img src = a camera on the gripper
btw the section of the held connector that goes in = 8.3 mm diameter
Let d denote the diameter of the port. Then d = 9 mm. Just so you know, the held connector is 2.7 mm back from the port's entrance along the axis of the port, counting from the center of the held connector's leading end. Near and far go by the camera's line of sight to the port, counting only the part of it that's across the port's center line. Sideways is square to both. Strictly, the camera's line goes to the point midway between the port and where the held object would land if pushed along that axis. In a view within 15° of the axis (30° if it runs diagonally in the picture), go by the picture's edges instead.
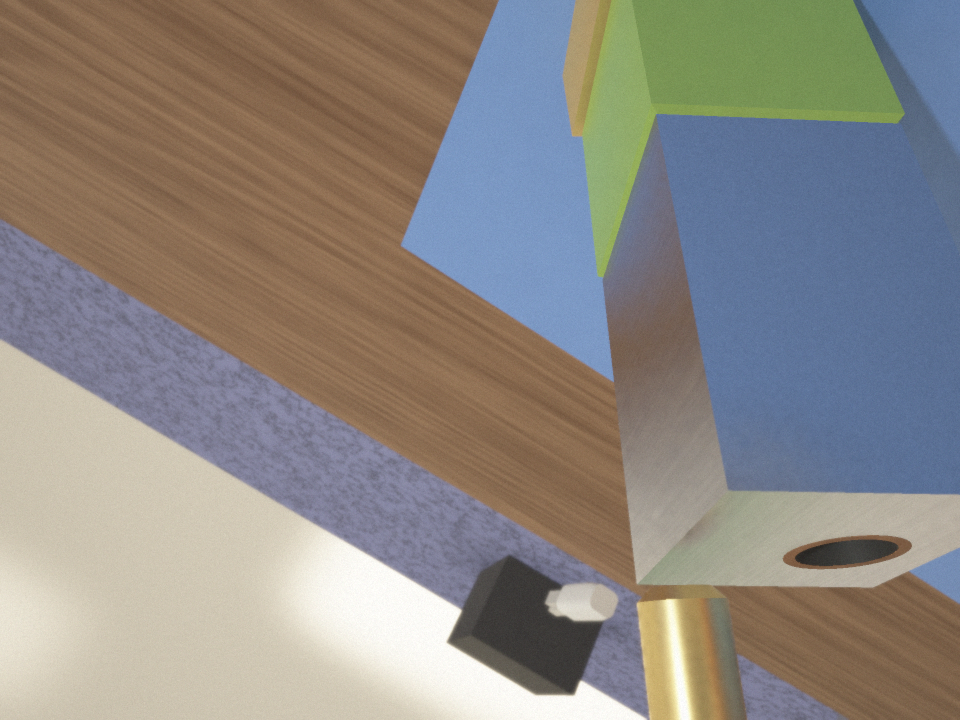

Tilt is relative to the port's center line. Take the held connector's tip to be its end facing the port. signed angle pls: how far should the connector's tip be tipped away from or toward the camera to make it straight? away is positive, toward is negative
+9.1°
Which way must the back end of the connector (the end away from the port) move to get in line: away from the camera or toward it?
Toward it
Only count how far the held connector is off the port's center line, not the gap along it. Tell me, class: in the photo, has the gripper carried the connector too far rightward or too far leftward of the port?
It has carried it too far leftward.
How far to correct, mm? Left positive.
-15.2 mm
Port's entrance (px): (845, 553)
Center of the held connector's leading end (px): (679, 587)
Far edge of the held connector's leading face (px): (683, 589)
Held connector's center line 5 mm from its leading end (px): (687, 644)
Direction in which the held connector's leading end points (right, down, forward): [-0.04, -0.93, 0.38]
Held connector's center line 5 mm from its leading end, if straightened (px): (688, 643)
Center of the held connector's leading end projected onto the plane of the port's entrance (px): (675, 558)
